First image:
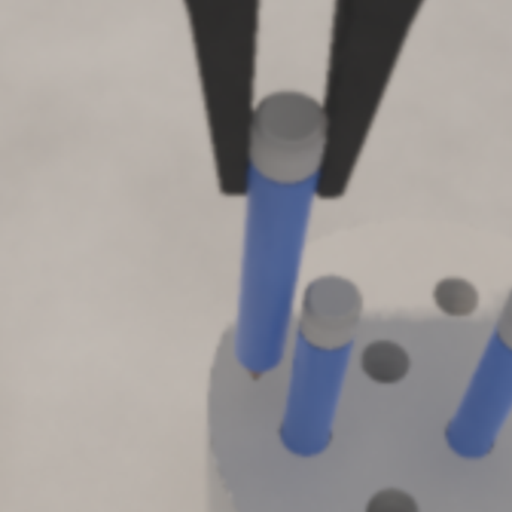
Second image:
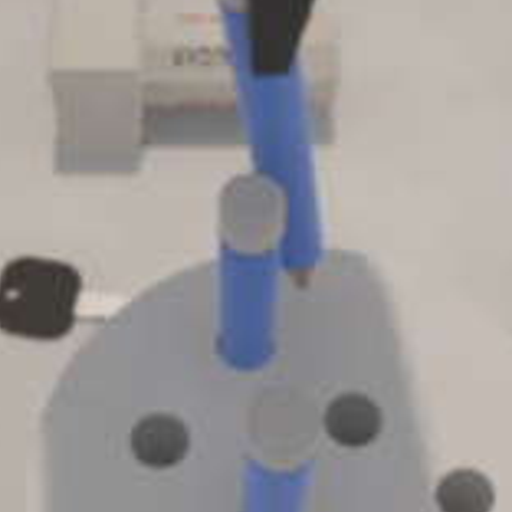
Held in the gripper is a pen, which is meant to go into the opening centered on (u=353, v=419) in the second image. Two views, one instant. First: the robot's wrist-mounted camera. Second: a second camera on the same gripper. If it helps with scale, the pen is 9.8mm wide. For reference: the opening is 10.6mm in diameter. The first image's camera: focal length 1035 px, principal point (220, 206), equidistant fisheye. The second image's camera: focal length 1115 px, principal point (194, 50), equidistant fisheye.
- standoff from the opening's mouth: 0.0 cm
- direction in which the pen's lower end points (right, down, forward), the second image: [0.15, 0.63, 0.76]
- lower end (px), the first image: (255, 378)
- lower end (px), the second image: (302, 287)
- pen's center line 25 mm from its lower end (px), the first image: (261, 330)
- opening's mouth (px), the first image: (385, 361)
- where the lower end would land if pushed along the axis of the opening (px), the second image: (302, 288)
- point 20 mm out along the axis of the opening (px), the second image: (366, 375)

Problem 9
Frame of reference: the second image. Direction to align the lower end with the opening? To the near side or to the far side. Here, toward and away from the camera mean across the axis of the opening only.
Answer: near side

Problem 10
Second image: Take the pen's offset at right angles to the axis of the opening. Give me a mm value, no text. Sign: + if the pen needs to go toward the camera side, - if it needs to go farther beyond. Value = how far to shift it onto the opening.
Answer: 24
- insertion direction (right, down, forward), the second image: [0.02, 0.65, 0.76]
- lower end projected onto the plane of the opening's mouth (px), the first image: (255, 378)

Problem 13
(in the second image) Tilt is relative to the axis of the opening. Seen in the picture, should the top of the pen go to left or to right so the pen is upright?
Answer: right

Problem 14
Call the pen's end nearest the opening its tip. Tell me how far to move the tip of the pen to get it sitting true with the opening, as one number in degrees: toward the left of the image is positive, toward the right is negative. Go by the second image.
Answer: 7.3°

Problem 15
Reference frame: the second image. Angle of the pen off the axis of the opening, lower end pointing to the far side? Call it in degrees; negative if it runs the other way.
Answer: 2.7
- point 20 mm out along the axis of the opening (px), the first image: (400, 311)
